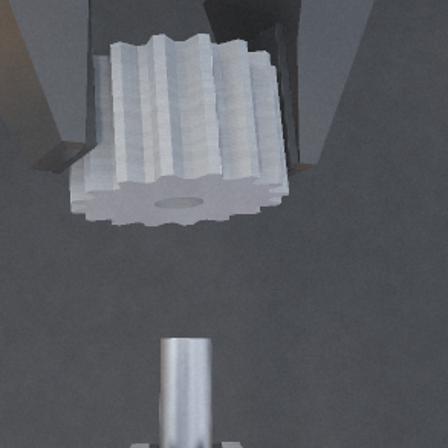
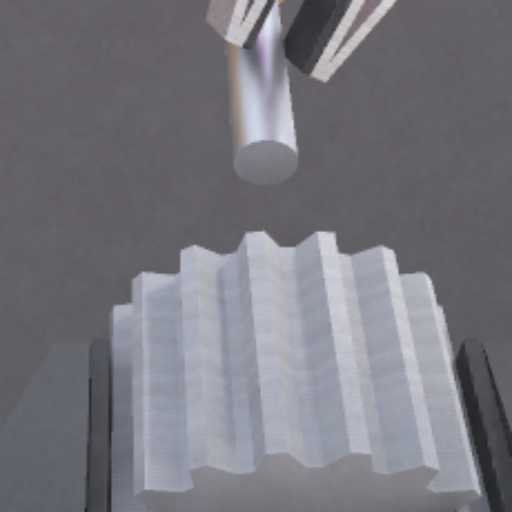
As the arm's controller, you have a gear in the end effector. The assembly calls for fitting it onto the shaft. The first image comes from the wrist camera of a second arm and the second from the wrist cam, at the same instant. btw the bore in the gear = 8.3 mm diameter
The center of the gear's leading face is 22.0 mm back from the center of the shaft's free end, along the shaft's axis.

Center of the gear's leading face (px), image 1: x=179, y=203

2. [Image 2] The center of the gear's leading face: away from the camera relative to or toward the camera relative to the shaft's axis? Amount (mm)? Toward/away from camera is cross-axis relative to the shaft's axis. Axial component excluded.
Away, 2.8 mm
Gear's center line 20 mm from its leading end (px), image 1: x=171, y=90
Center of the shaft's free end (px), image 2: x=265, y=163
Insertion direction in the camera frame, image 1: [0.00, 0.97, -0.23]

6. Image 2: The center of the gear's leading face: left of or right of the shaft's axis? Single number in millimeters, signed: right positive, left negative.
-0.9

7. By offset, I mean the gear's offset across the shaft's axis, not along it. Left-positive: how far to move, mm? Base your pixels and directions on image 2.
-0.9 mm
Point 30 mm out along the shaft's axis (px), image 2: x=286, y=377

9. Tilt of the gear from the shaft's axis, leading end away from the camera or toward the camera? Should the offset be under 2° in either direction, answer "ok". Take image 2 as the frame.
Toward

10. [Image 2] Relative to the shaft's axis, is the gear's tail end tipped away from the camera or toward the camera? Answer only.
Away
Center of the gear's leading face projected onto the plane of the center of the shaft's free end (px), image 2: x=260, y=179
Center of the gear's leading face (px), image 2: x=273, y=328
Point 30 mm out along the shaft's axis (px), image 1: x=184, y=152
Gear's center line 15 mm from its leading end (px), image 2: x=288, y=463
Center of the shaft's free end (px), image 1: x=185, y=338

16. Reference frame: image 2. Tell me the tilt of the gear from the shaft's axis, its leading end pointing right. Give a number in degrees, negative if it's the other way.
-1
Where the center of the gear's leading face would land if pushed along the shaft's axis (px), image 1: x=179, y=338

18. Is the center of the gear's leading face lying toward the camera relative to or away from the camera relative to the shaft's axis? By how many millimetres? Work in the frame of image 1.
Away, 2.8 mm

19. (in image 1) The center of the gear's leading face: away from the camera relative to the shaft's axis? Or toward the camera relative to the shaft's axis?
Away
